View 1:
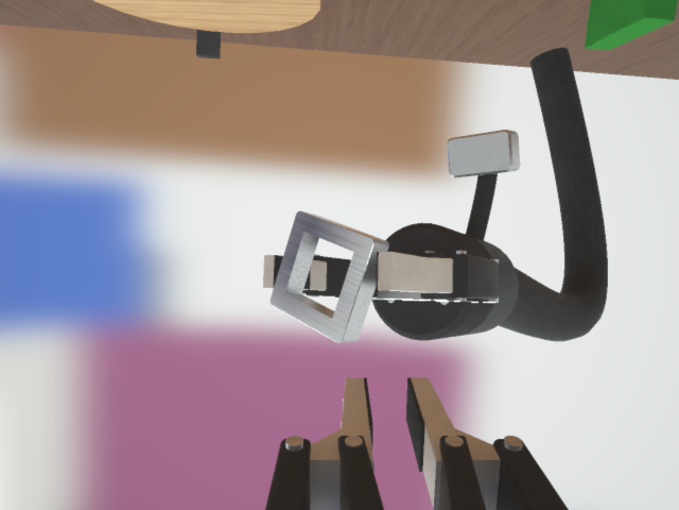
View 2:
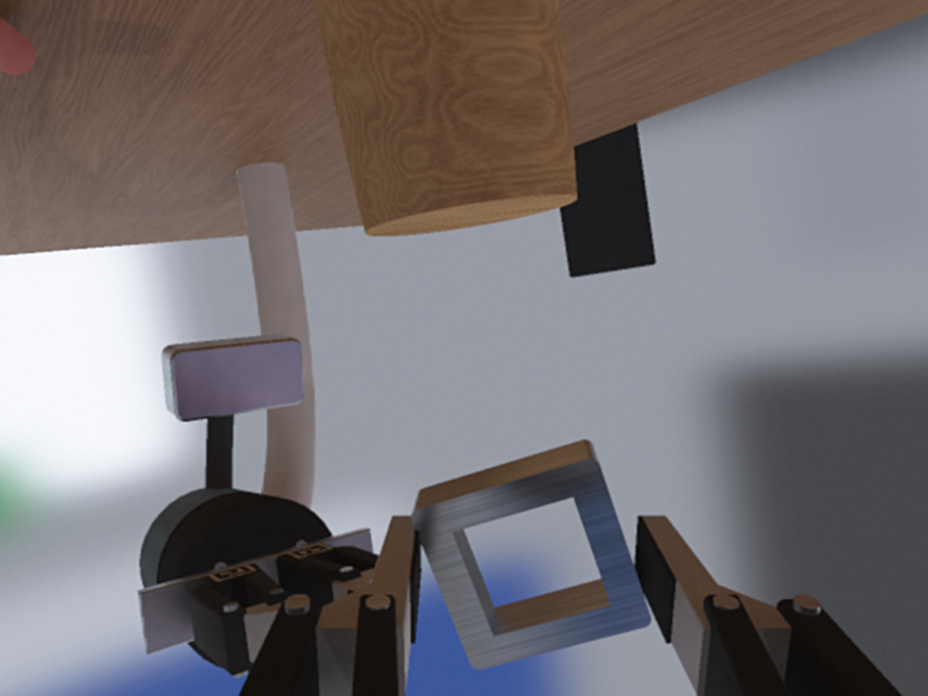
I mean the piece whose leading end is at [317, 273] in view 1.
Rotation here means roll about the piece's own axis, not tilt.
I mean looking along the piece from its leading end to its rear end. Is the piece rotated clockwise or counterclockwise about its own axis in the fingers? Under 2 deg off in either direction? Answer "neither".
clockwise
